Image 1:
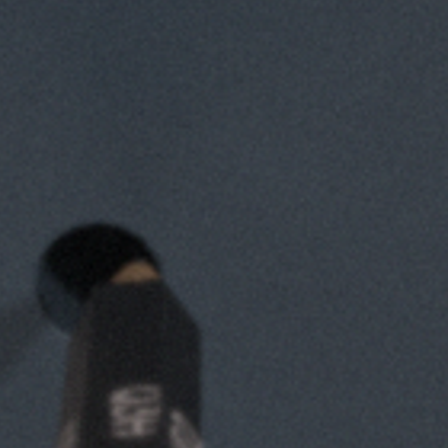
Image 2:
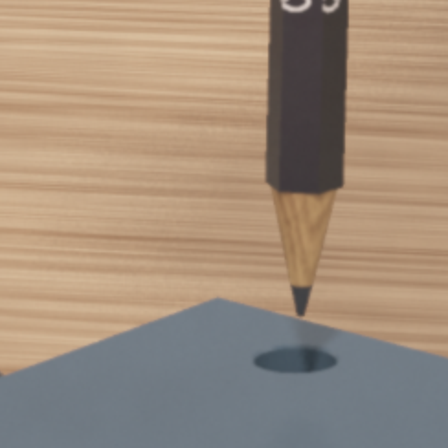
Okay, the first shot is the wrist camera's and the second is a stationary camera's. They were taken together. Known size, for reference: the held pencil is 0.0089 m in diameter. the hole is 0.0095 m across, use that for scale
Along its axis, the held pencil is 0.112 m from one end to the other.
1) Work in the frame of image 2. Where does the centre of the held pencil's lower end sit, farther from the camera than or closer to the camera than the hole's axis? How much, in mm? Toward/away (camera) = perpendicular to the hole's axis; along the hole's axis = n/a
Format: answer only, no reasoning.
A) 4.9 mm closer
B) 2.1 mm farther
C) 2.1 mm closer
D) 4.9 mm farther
A
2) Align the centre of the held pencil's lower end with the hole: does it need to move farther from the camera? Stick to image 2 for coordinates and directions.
yes
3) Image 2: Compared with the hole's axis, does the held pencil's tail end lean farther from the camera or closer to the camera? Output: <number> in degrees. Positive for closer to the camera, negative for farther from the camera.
-0.9
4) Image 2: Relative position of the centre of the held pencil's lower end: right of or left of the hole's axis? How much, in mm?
0.5 mm right
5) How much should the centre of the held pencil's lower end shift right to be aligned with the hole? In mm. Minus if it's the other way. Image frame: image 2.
-0.5
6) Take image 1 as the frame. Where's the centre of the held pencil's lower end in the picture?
x=139, y=264
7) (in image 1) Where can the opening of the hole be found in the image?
x=98, y=285
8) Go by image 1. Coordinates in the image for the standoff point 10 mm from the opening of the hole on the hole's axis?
x=97, y=328
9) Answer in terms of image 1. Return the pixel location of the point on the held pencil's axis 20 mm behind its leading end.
x=133, y=357
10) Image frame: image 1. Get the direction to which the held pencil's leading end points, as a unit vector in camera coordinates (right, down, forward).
[0.06, -0.26, 0.96]
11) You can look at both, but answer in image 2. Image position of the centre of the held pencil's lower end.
x=300, y=315
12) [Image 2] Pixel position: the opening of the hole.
x=295, y=358
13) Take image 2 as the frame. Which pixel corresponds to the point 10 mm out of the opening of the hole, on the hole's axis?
x=296, y=275
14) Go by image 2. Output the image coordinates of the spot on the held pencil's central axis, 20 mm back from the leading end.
x=305, y=145
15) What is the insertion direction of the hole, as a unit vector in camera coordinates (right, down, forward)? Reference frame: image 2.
[-0.03, 0.97, 0.24]
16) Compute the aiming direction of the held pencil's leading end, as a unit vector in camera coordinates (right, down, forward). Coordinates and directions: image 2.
[-0.05, 0.97, 0.22]
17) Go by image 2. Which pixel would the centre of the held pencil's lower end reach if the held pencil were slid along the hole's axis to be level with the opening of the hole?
x=300, y=372
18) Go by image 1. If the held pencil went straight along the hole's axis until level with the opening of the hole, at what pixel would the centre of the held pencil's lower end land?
x=138, y=236
